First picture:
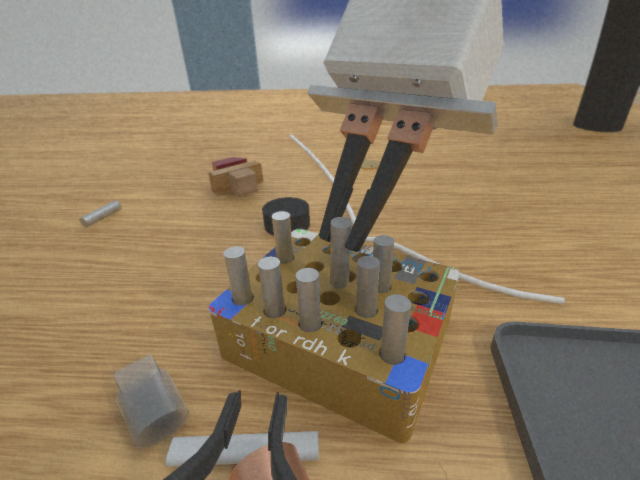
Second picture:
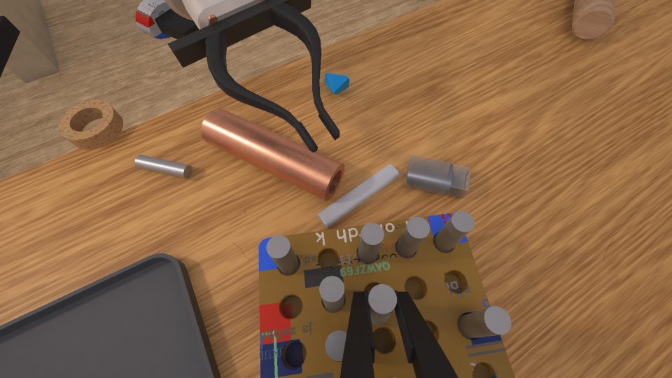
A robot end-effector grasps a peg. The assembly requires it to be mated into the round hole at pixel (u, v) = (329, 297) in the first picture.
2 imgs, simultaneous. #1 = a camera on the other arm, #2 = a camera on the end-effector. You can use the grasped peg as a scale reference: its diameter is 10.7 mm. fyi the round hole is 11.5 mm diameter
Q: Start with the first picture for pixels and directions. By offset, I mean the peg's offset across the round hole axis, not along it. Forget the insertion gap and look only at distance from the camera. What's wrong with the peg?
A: Too far from the camera.
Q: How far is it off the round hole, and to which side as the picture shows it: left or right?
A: 5.4 mm to the right
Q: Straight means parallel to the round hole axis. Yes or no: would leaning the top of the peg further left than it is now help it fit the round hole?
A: yes
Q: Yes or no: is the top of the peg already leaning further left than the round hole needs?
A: no
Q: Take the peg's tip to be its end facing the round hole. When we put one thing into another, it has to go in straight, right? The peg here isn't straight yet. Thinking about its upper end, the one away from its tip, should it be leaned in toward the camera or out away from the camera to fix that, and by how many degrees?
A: Out away from the camera, 3 degrees.
